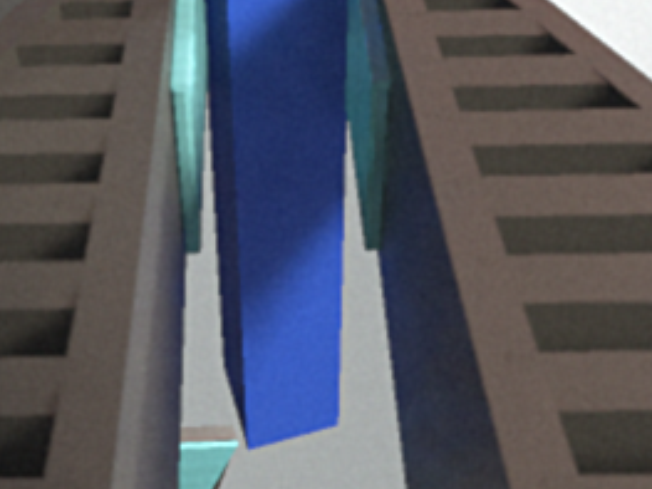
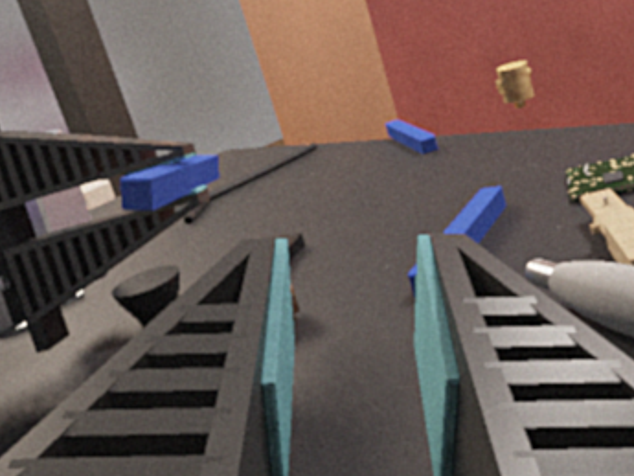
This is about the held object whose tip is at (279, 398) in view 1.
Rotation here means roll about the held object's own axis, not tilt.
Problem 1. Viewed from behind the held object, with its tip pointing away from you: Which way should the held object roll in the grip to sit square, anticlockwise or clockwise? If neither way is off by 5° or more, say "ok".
Clockwise
